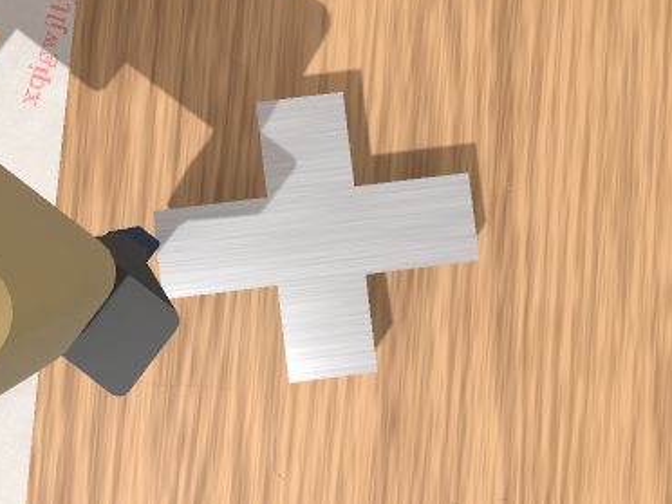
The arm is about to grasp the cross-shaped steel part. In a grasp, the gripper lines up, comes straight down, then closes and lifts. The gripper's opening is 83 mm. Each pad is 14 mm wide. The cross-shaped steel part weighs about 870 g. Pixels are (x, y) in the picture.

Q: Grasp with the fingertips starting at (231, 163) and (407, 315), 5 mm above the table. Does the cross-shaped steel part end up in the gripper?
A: Yes.
